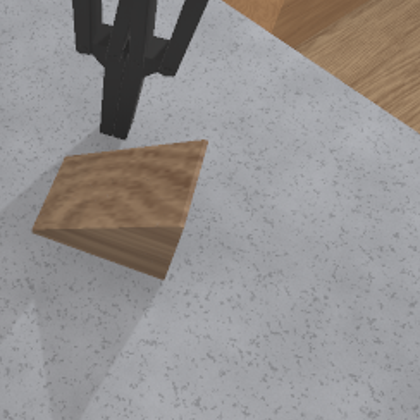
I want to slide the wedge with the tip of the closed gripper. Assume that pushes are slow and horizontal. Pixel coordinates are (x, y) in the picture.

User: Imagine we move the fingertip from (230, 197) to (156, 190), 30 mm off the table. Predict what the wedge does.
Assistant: It slides along with almost no turn.
